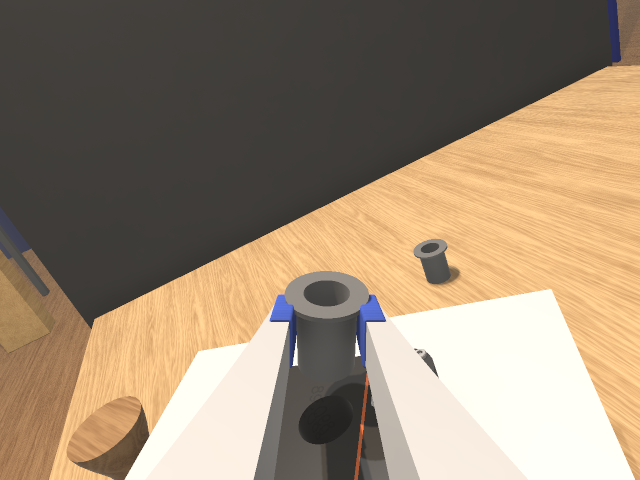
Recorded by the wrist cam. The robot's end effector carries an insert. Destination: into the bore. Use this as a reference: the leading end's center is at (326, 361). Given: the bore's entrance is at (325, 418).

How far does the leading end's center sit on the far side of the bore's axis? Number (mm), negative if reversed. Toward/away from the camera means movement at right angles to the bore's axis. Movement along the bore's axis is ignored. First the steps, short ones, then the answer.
Leading end at (326, 361), bore at (325, 418)
Gap along the axis ≈ 19.4 mm
Pushed straight in, it lands at (341, 394)
Its miss has a component of 13.3 px away from the camera
Scale that way ≈ 1.73 px/mm
Offset = 13.3 / 1.73 = 7.7 mm
Answer: +7.7

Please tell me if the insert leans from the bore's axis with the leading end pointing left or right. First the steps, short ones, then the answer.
Leading end at (326, 361)
30 mm back along its center line: (326, 301)
If it were straight, that would be at (299, 304)
The difference has a component of 25.9 px right
At about 2.62 px/mm, that's 25.9 / 2.62 = 9.9 mm
Its tail end leans asin(9.9 / 30) = 19° that way, so its leading end points left
Answer: Left

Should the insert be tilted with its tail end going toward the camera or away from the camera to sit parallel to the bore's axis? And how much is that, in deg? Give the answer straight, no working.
8° away

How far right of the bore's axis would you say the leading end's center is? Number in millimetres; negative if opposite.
+10.5
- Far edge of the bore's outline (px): (317, 399)
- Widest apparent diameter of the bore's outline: 59 px
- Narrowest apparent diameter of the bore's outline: 43 px
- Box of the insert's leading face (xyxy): [297, 342, 354, 382]
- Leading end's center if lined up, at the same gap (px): (308, 385)
